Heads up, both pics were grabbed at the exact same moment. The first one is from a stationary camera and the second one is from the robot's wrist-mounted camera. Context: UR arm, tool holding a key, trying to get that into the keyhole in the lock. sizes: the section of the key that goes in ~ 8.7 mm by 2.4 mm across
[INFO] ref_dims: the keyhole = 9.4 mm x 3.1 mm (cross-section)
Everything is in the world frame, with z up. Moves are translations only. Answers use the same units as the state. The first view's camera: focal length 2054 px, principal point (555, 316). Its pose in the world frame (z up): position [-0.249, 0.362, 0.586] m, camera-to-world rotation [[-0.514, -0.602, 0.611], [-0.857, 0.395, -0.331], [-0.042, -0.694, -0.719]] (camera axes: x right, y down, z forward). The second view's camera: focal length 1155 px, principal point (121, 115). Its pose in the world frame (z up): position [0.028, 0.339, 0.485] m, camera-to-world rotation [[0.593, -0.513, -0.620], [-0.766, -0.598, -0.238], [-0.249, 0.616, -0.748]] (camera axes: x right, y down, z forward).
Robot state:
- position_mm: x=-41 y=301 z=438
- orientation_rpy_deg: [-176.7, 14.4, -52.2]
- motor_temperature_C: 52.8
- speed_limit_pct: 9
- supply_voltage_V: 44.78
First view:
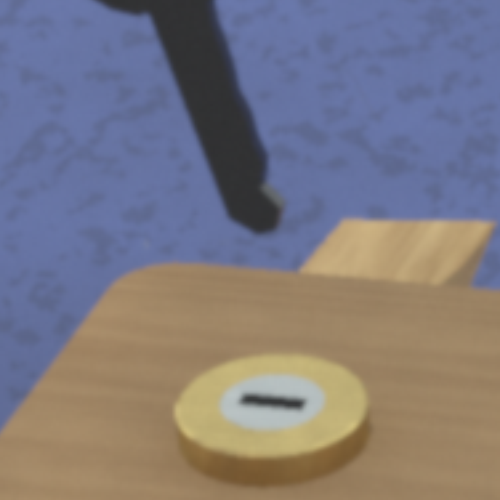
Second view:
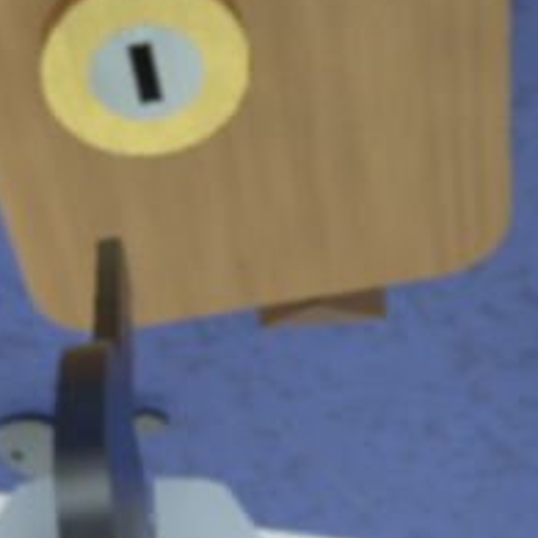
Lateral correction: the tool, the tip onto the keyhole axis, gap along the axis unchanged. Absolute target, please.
x=-35 y=300 z=436

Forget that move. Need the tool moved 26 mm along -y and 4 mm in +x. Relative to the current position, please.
x=4 y=-26 z=0

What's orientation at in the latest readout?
[-176.7, 14.4, -52.2]
